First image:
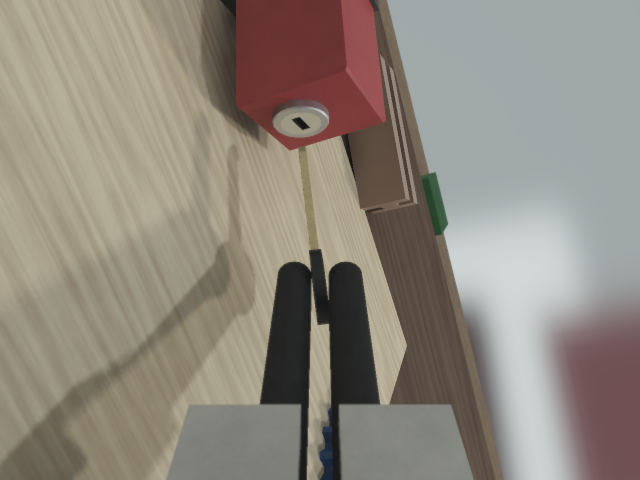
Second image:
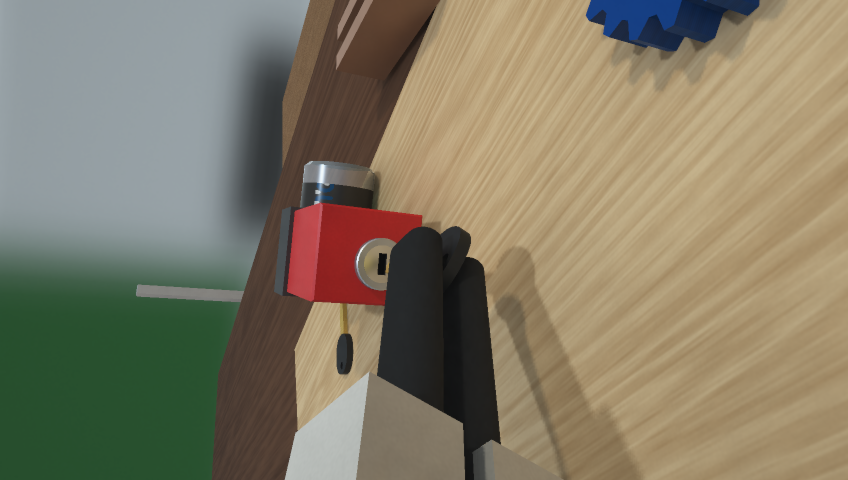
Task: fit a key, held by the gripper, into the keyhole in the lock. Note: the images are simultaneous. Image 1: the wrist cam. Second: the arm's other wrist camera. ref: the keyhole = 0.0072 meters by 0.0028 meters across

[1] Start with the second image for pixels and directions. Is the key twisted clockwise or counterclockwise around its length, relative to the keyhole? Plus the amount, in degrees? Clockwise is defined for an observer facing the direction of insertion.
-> 26° clockwise
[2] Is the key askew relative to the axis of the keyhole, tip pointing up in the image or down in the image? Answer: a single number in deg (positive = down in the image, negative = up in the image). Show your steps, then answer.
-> Tip at [390, 265]
50 mm back along its center line: [449, 264]
If it were straight, that would be at [459, 270]
The difference has a component of 5.9 px up in the image
At about 4.18 px/mm, that's 5.9 / 4.18 = 1.4 mm
Its back end leans asin(1.4 / 50) = 2° that way, so its tip points down in the image
=> 2
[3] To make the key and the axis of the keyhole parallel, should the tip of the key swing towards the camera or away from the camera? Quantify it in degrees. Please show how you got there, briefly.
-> Tip at [390, 265]
50 mm back along its center line: [449, 264]
If it were straight, that would be at [459, 270]
The difference has a component of 11.3 px towards the camera
At about 3.77 px/mm, that's 11.3 / 3.77 = 3.0 mm
Its back end leans asin(3.0 / 50) = 3° that way, so its tip points away from the camera
=> 3° towards
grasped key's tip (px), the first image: [301, 148]
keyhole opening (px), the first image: [300, 123]
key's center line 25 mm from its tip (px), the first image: [311, 224]
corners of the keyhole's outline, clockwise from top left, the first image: [291, 119], [299, 116], [310, 127], [302, 130]
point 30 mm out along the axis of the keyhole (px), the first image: [305, 213]
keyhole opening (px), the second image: [382, 264]
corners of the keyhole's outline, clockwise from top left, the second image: [379, 252], [387, 253], [385, 275], [377, 274]
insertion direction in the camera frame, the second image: [-0.38, 0.01, 0.92]
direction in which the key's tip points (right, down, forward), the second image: [-0.33, 0.05, 0.94]
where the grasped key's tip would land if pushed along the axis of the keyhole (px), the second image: [382, 264]
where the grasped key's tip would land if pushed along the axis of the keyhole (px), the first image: [300, 123]
